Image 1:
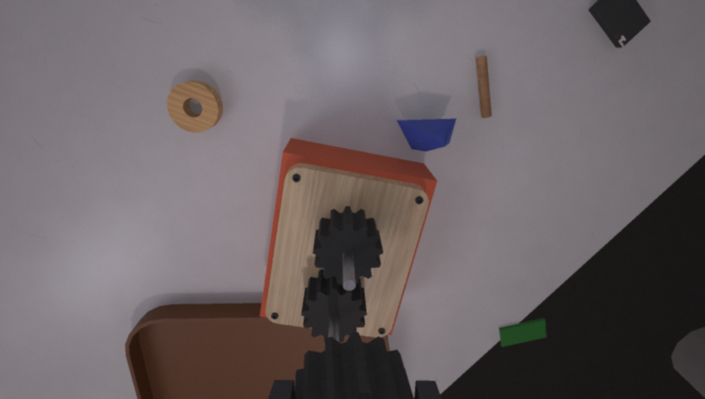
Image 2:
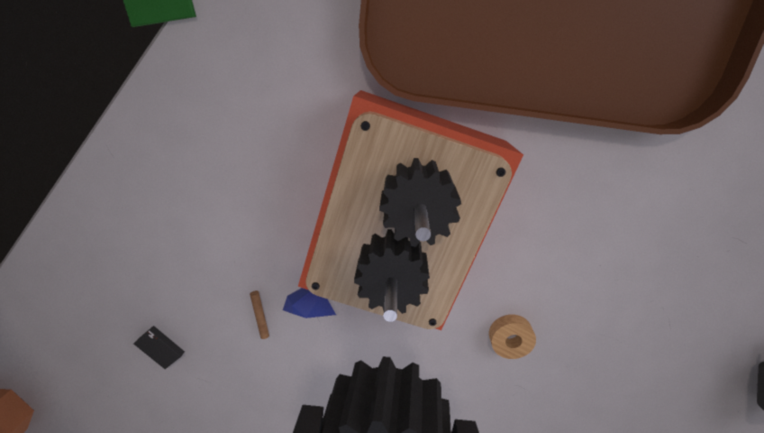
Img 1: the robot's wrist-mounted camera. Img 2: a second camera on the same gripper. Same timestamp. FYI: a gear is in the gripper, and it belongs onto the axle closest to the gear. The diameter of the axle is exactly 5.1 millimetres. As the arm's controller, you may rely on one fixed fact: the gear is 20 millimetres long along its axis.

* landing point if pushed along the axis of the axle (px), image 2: (392,311)
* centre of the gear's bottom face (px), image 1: (350,376)
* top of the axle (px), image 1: (349,285)
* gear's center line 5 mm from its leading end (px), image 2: (387,420)
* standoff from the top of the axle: 43.9 mm

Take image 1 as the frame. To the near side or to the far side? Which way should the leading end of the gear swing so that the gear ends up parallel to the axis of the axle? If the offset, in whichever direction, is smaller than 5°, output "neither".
neither
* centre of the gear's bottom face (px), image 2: (388,405)
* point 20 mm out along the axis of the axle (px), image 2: (388,352)
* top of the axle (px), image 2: (390,316)
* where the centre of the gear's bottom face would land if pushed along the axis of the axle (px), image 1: (347,289)

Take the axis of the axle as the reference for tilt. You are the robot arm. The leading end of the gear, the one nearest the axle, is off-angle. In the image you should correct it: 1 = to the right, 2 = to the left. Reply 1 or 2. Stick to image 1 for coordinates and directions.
1

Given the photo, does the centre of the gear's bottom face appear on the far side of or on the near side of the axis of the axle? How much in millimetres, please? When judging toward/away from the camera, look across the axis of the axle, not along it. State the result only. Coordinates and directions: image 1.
2.0 mm to the far side

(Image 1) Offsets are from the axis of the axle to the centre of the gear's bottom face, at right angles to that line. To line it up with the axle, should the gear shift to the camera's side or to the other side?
the camera's side
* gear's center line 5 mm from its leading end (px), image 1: (352,390)
